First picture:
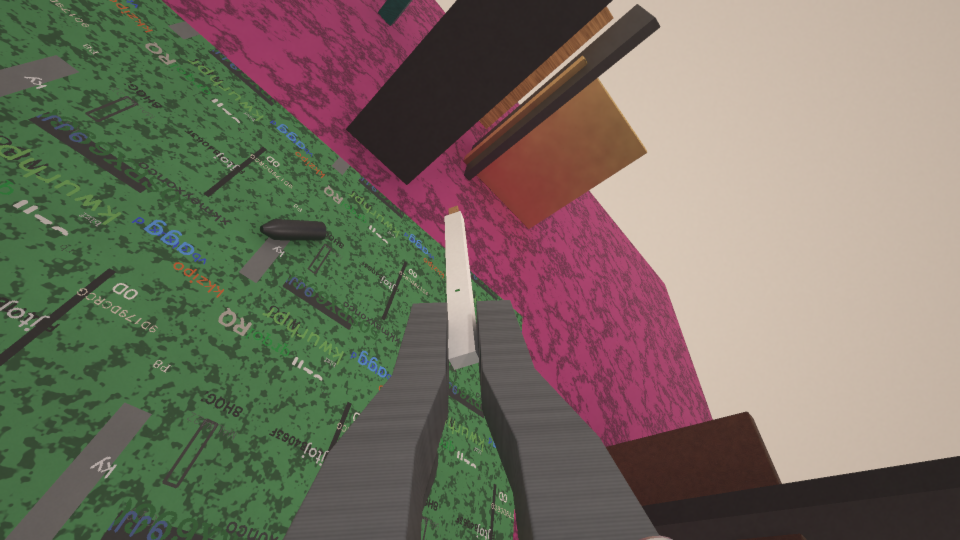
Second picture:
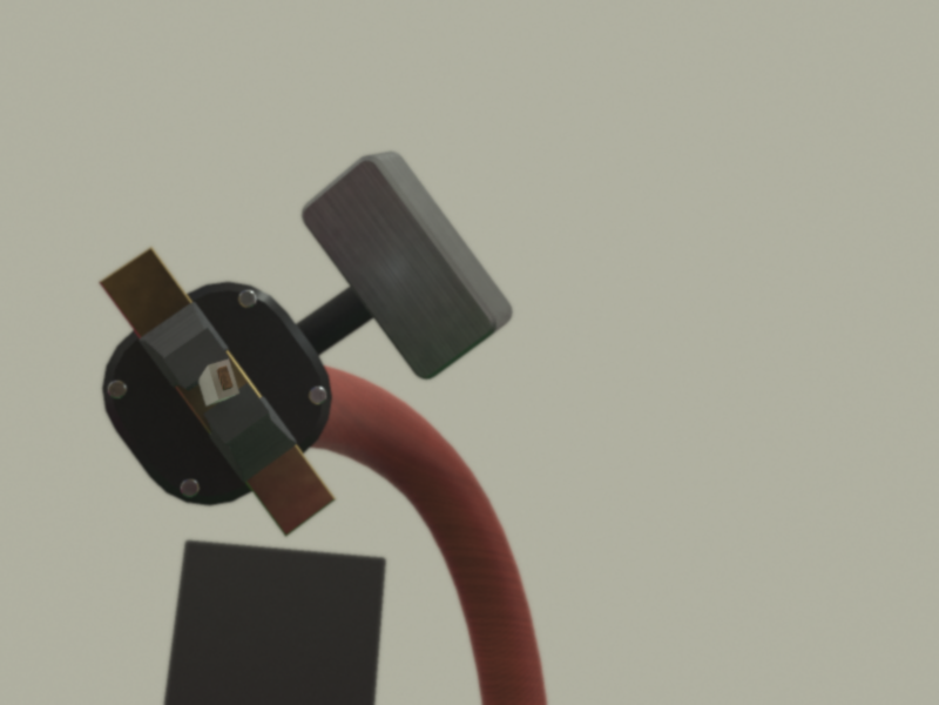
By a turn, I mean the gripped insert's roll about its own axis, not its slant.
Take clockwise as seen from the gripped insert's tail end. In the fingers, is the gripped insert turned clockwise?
No
